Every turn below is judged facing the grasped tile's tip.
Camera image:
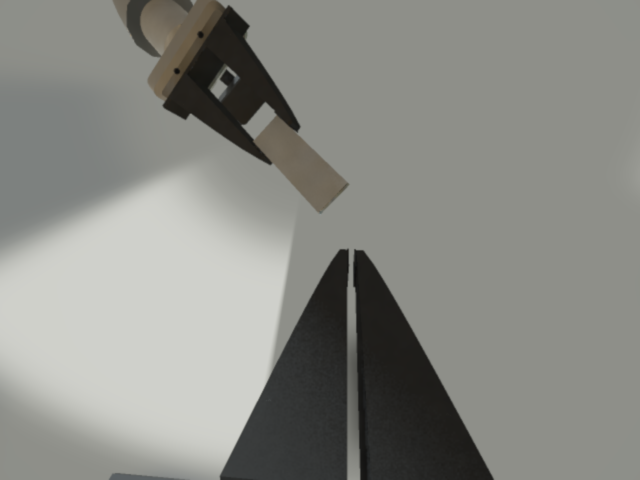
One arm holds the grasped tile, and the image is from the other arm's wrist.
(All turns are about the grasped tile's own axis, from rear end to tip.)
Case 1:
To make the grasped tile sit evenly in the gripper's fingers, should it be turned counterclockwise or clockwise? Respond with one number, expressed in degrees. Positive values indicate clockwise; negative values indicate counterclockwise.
-7
